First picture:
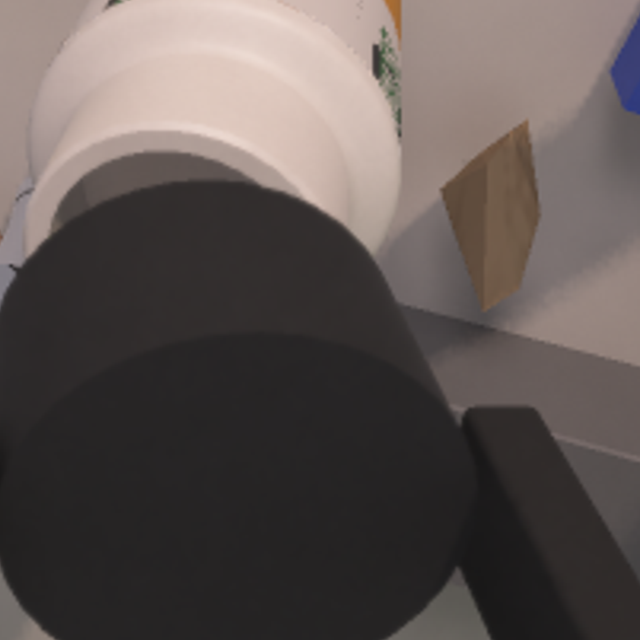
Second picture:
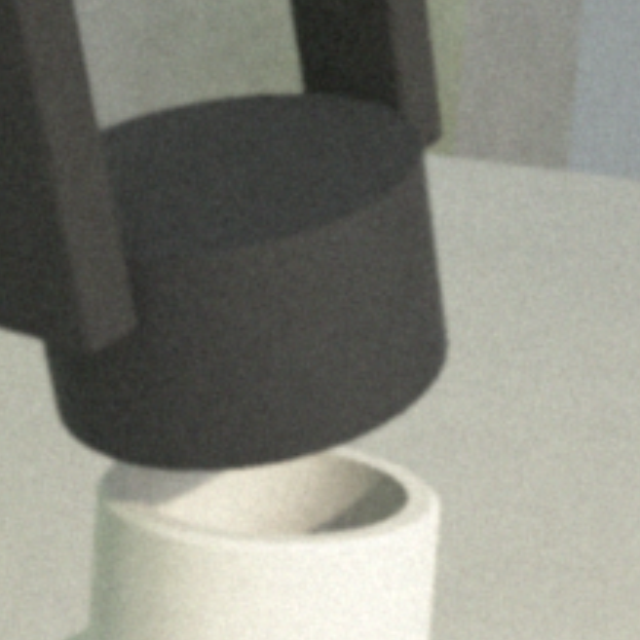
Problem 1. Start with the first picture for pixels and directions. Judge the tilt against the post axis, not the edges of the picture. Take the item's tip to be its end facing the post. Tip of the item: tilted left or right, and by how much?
Left by 18°

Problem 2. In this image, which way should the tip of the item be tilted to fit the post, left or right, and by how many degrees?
Right, 18 degrees

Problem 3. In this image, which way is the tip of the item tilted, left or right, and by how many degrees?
Left, 18 degrees

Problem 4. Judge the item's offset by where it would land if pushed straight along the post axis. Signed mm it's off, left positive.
-3.7 mm
